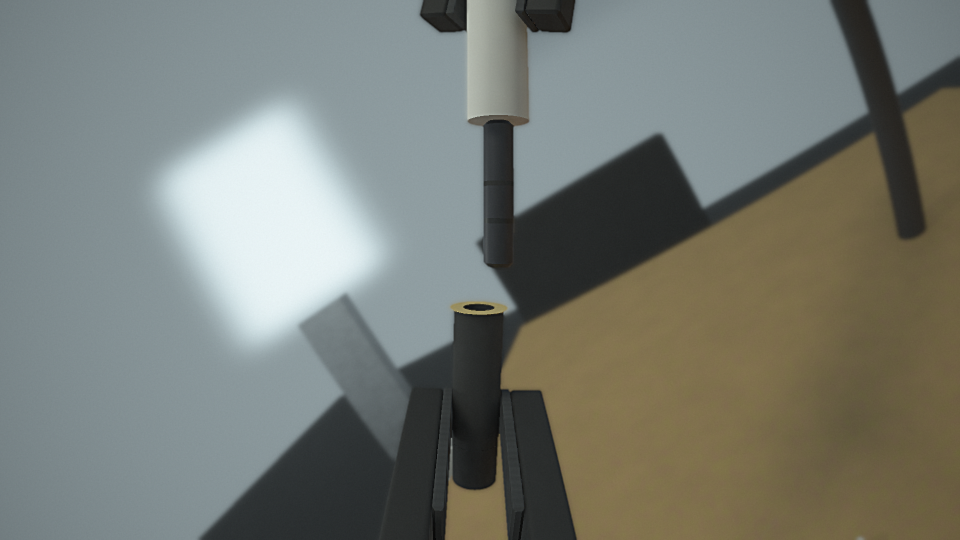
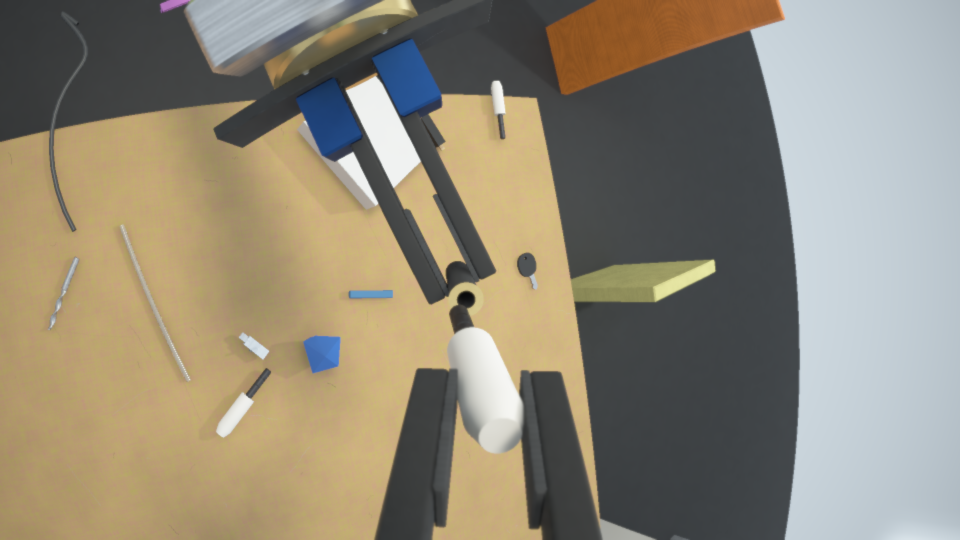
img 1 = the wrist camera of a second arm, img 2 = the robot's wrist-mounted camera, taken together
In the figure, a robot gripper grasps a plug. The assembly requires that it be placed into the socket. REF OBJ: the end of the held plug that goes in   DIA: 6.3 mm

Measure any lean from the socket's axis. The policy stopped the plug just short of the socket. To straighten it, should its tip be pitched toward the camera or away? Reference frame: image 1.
Its tip should be pitched away from the camera.

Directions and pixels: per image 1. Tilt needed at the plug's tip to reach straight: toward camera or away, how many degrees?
Away, 2.5°

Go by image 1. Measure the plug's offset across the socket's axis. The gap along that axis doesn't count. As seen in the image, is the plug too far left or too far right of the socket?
Too far right
